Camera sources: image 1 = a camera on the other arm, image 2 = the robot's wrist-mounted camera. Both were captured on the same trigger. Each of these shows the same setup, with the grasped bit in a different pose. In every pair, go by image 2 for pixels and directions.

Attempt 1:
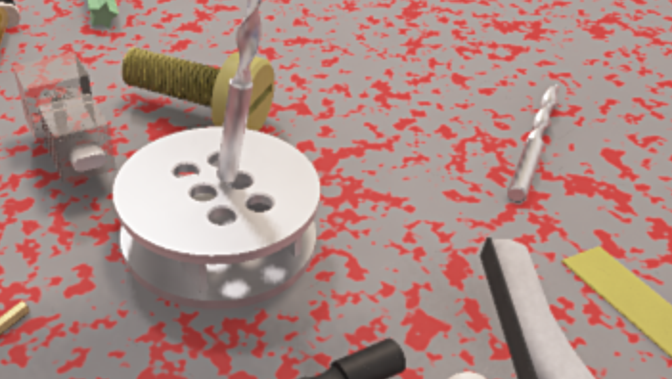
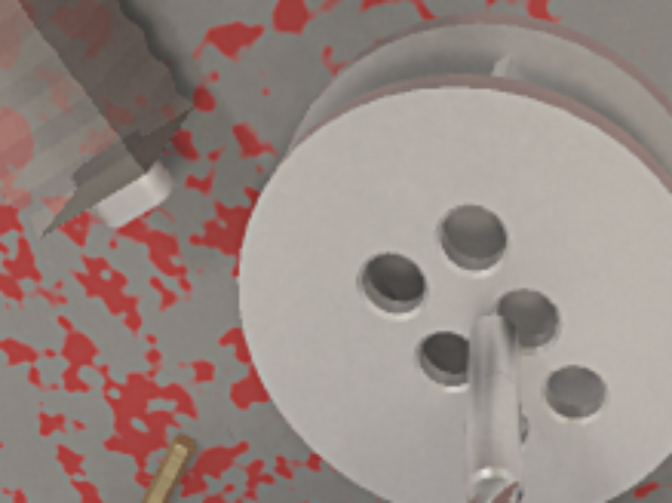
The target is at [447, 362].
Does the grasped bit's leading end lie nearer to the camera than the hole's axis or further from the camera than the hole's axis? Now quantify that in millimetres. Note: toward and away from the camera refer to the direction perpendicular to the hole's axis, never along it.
9.2 mm nearer
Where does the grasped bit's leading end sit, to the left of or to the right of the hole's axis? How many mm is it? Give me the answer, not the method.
6.3 mm right
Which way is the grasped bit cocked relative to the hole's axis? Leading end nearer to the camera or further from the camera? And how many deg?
3.3° further

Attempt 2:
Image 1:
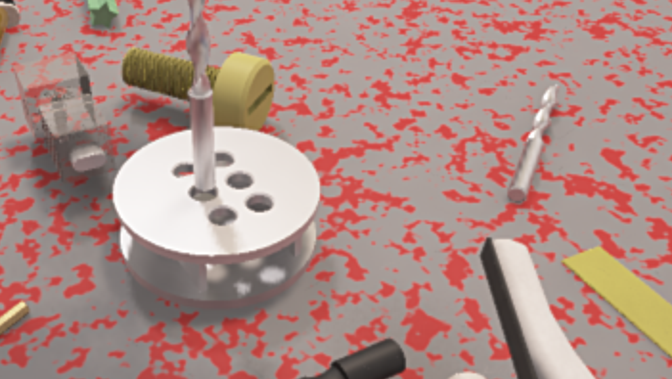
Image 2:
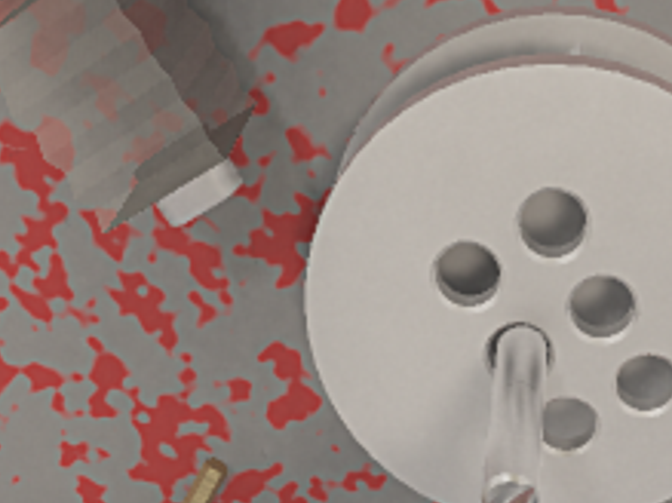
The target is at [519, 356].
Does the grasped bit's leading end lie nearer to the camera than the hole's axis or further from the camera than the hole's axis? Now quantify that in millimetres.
2.4 mm nearer
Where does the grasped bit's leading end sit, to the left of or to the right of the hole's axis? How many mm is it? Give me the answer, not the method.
0.4 mm right
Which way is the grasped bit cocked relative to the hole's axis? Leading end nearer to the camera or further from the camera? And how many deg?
1.3° nearer

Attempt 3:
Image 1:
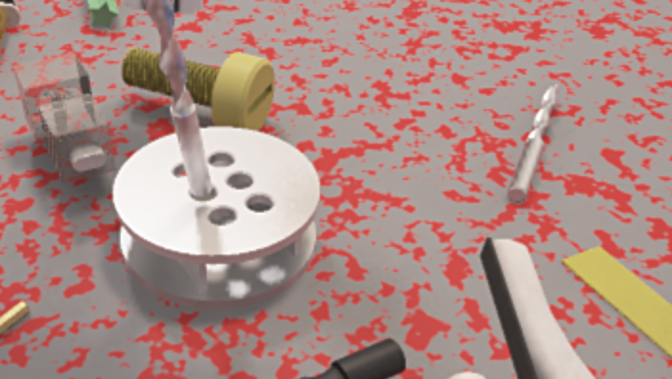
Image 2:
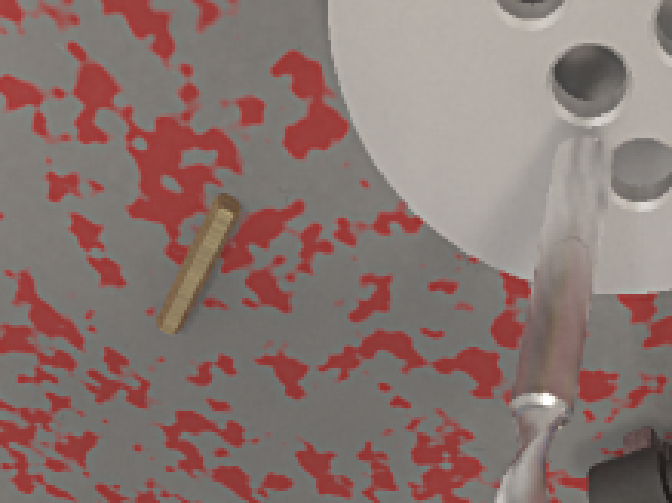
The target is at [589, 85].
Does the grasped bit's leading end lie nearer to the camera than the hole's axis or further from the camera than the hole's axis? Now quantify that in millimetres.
6.3 mm further
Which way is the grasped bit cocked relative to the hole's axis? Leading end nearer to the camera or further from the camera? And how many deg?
12.6° nearer

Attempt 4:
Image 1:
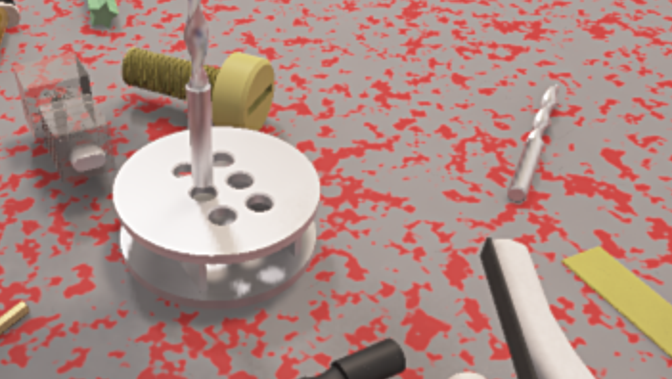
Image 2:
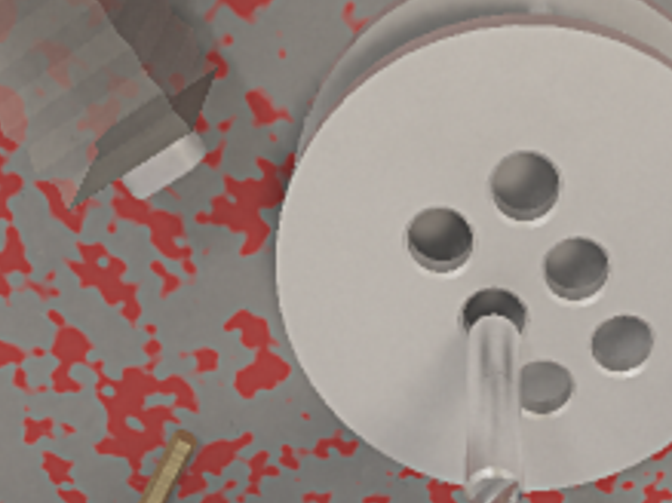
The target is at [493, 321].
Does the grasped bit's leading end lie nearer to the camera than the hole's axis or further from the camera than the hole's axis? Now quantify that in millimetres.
0.0 mm
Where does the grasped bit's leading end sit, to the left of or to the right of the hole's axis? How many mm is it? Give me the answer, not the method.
0.0 mm
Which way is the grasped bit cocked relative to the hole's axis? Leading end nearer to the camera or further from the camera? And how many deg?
0.0°

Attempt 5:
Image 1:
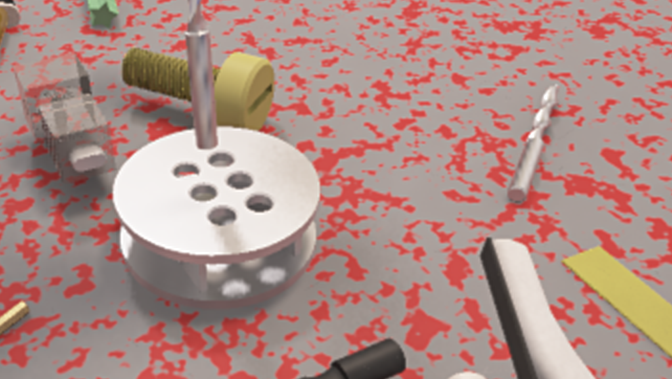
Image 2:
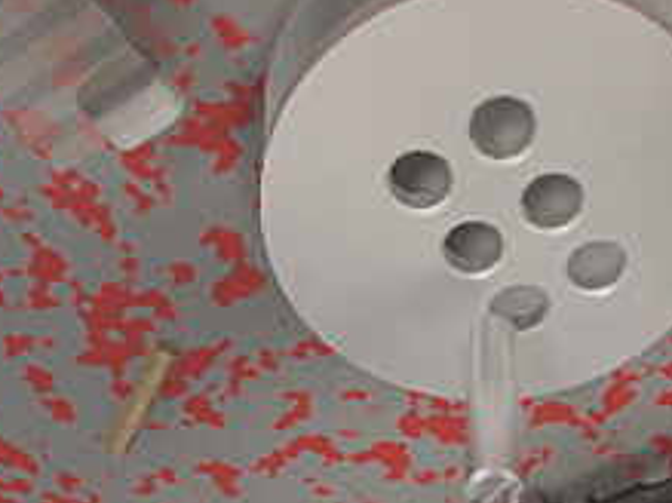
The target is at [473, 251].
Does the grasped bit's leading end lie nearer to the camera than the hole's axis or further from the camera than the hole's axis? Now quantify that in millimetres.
0.3 mm further
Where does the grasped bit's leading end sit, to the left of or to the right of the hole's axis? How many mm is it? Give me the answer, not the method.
2.2 mm right
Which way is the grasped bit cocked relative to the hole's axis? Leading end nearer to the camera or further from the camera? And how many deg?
11.3° further
